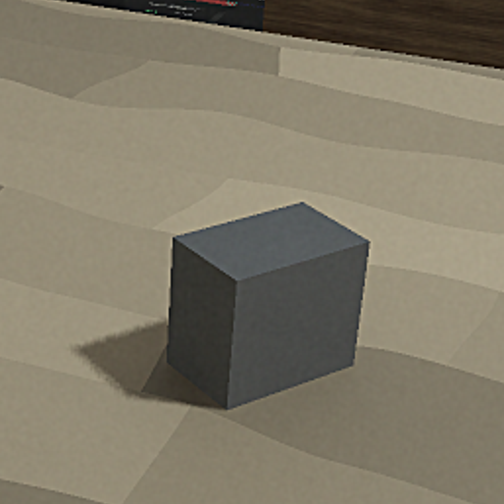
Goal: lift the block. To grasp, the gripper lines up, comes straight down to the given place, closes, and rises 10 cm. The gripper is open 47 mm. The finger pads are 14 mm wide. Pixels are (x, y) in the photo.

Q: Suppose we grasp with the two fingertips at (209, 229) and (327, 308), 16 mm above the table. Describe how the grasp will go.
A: A finger hits the block on the way in.
